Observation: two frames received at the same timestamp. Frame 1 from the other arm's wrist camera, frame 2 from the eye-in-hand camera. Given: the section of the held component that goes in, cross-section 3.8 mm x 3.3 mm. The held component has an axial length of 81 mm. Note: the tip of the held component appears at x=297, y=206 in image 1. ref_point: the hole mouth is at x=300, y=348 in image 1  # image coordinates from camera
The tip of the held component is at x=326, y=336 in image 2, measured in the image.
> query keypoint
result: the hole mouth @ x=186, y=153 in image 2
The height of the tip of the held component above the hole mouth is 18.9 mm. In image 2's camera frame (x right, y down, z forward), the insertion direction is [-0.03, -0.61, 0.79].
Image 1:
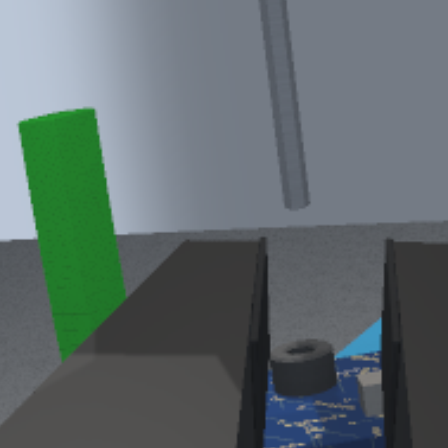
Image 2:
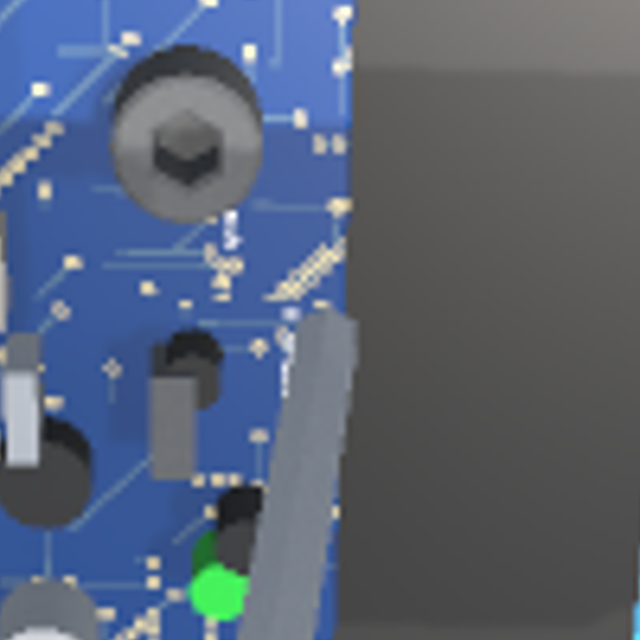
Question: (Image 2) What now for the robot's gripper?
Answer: Tilt the held component's rear end 5.8° right, pivoting on its leading end. Shift the held component 7.9 mm left and 3.3 mm toward the camera. Then guide it straight in.
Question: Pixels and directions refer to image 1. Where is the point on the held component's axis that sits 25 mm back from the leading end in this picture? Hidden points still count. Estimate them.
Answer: x=276, y=36
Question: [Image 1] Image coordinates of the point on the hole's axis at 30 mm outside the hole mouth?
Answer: x=271, y=139
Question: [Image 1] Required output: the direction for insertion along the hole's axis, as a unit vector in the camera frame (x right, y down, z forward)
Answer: [0.12, 0.96, 0.26]
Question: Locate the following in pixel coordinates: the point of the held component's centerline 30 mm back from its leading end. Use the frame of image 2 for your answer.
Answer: x=280, y=608
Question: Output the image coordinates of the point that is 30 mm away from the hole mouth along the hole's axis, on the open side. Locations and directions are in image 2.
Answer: x=179, y=370
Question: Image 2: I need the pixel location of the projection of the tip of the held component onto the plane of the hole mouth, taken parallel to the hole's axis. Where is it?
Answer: x=317, y=204
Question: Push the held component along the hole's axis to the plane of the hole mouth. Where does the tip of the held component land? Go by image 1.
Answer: x=314, y=330
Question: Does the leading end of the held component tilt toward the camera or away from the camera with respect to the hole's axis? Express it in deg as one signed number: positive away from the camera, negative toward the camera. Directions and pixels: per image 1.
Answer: 5.8
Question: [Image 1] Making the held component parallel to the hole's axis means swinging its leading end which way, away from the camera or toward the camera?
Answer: toward
